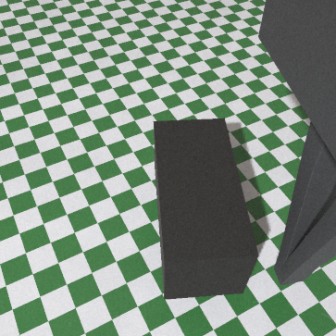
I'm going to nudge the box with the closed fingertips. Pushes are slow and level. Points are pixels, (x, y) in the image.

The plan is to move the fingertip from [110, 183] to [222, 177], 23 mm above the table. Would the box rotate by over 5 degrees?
Yes.
